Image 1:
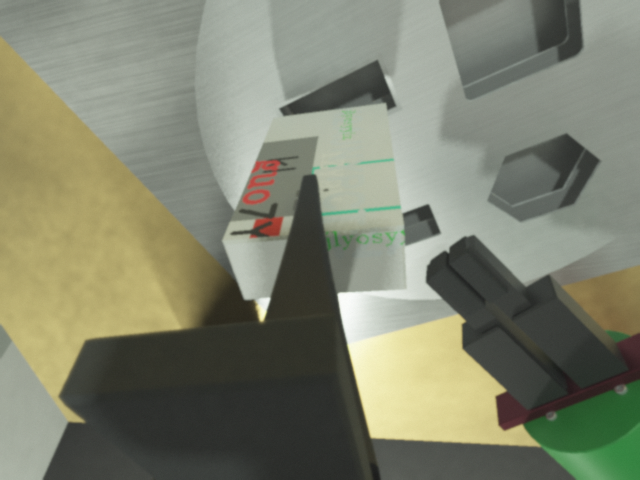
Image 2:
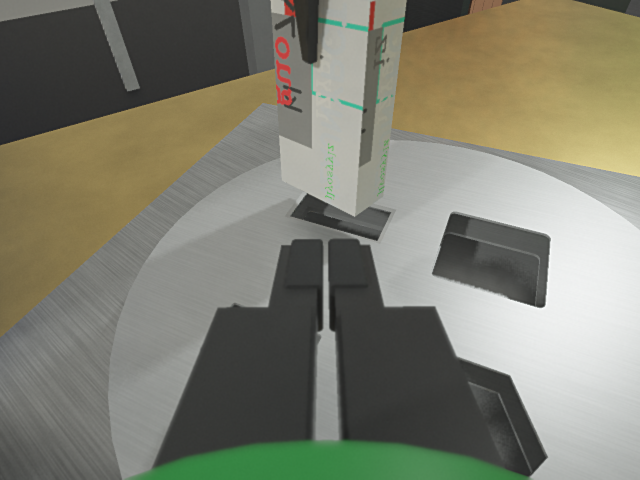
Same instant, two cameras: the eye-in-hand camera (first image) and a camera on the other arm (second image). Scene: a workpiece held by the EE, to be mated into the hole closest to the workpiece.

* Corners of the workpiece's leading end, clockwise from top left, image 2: (284, 181), (311, 167), (380, 198), (354, 216)

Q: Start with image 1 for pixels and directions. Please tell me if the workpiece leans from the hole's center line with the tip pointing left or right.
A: Right

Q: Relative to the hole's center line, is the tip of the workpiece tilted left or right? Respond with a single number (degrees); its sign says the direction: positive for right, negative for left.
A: 3.4
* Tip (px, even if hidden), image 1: (332, 134)
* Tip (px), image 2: (331, 189)
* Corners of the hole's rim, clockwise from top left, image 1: (278, 109), (378, 60), (397, 107), (302, 149)
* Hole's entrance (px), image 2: (340, 213)
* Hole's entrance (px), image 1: (337, 108)
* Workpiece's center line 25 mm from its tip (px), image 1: (329, 161)
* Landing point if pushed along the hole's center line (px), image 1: (331, 117)
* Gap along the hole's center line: 16.3 mm

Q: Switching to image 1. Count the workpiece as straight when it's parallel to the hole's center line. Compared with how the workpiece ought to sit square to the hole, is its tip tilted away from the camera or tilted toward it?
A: Away from the camera

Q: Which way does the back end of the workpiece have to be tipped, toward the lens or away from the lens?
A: Away from the lens

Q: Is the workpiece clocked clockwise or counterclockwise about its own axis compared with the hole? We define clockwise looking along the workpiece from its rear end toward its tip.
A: Clockwise

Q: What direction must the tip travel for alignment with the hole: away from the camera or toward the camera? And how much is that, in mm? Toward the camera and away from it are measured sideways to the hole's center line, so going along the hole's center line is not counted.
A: 4.1 mm toward

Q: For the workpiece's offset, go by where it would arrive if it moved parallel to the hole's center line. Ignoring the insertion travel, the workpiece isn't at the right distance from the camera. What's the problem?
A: It's too far from the camera.
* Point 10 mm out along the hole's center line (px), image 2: (340, 198)
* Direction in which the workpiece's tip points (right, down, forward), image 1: [0.07, -0.61, 0.79]
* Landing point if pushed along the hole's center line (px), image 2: (331, 214)
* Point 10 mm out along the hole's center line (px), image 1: (338, 118)

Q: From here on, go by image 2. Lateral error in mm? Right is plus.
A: -4.9 mm

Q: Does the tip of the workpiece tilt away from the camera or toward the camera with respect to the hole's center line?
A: Toward

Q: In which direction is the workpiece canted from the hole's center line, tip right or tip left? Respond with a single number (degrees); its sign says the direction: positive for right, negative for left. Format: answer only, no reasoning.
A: -1.5

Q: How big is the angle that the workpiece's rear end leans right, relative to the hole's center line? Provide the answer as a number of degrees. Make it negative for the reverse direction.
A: 1.5
